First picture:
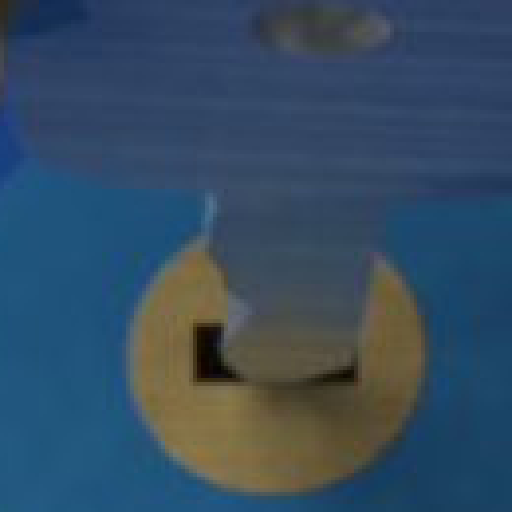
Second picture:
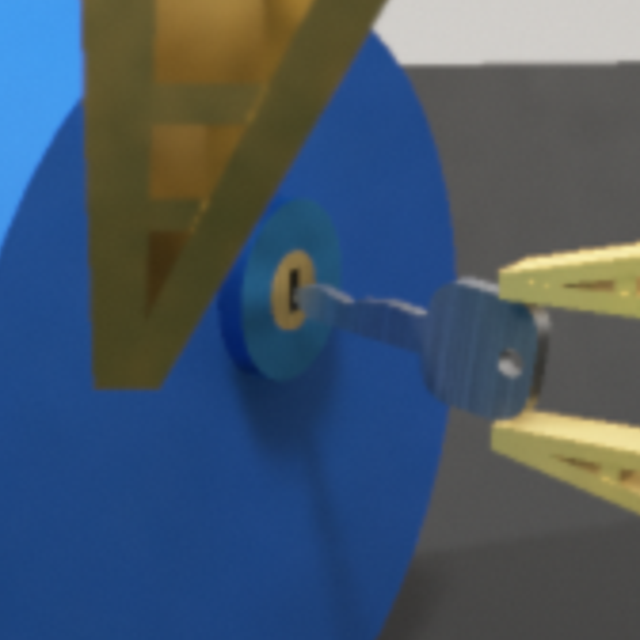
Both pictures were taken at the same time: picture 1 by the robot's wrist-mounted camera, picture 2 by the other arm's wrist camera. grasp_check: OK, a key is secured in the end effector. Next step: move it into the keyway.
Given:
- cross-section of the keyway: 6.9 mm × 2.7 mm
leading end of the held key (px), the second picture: [298, 292]
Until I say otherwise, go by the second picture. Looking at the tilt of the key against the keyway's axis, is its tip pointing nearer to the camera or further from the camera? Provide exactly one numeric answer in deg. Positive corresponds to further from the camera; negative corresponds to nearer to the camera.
+3.3
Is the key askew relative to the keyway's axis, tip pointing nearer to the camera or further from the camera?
further
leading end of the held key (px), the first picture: [271, 356]
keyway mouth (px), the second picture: [293, 290]
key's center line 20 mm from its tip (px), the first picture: [291, 196]
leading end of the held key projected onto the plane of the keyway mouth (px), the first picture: [274, 369]
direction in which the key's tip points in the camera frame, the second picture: [-0.71, -0.37, 0.60]
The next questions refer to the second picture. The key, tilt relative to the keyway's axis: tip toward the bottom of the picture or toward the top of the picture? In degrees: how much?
7.6 deg up
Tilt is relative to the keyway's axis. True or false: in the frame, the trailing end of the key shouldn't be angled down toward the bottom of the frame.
True
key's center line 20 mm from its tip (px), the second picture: [404, 325]
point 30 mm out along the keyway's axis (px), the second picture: [466, 314]
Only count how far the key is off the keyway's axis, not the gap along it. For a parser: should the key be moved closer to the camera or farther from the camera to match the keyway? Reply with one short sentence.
It should be moved farther from the camera.
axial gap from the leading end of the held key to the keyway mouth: 1.5 mm
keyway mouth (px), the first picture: [275, 353]
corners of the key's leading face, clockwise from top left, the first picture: [248, 329], [295, 331], [294, 383], [247, 381]
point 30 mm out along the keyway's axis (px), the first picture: [208, 11]
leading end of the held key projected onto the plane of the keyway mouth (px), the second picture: [290, 291]
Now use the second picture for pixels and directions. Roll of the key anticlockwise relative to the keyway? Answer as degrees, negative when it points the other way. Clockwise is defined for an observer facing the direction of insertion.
0.0
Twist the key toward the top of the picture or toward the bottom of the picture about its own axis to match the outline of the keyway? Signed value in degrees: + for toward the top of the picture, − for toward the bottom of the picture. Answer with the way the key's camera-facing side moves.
0.0
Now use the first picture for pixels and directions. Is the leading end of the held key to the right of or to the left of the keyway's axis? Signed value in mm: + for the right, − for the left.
-0.2
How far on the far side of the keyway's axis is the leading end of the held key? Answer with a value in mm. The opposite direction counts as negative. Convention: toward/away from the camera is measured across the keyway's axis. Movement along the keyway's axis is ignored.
-0.7
